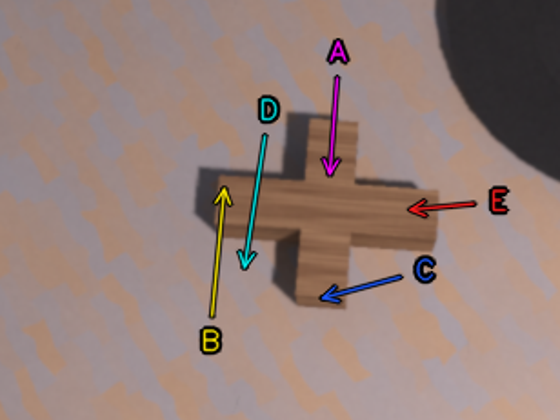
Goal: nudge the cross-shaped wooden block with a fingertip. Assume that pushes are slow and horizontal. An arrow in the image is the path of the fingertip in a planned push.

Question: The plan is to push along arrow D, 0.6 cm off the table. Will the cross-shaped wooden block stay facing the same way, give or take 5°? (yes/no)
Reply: no
